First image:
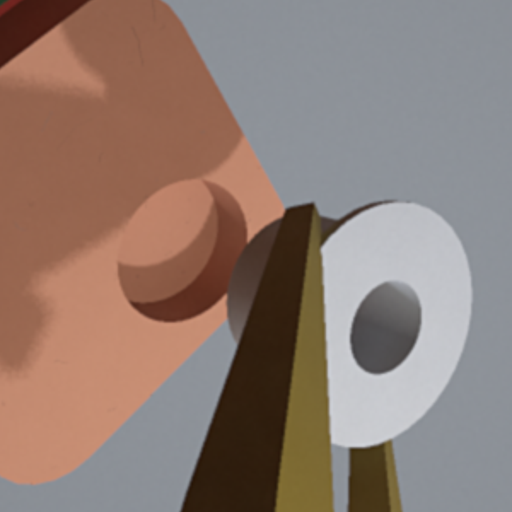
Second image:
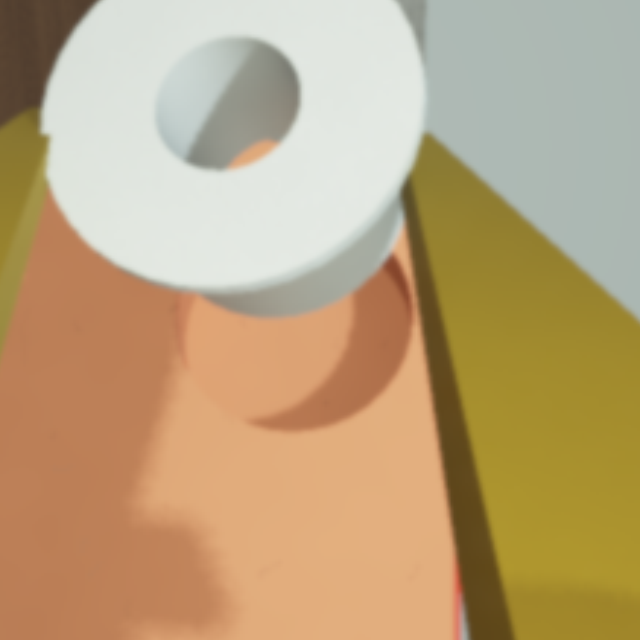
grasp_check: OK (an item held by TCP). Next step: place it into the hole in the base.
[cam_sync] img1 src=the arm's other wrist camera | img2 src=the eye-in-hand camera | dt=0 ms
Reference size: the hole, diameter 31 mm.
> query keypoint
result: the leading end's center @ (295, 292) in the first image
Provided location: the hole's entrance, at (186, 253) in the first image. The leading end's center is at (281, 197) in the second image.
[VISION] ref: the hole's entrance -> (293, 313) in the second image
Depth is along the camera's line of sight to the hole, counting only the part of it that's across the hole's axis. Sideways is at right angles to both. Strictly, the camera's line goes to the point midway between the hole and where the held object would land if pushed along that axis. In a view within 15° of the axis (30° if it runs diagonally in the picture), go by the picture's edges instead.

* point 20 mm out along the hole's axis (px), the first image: (243, 286)

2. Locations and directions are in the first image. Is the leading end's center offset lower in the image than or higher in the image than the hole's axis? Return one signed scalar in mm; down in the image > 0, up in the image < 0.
-3.8

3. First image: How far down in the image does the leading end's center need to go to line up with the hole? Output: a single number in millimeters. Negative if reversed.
3.8

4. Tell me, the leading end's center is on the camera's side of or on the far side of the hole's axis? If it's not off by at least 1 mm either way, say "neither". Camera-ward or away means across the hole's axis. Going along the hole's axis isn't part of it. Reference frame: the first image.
far side

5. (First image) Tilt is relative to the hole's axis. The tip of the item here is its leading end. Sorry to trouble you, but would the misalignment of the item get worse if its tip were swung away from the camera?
Yes
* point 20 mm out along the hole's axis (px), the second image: (283, 263)
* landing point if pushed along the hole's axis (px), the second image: (296, 283)
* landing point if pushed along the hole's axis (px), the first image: (201, 240)

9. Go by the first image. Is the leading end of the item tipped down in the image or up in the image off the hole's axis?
down
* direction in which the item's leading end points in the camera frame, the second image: [0.23, 0.42, 0.88]
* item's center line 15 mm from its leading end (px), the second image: (249, 140)
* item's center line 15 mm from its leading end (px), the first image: (349, 313)

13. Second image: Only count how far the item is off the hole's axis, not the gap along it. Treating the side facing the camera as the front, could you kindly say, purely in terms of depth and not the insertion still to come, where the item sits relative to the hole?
Behind it

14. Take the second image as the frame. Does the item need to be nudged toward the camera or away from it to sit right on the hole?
Toward it
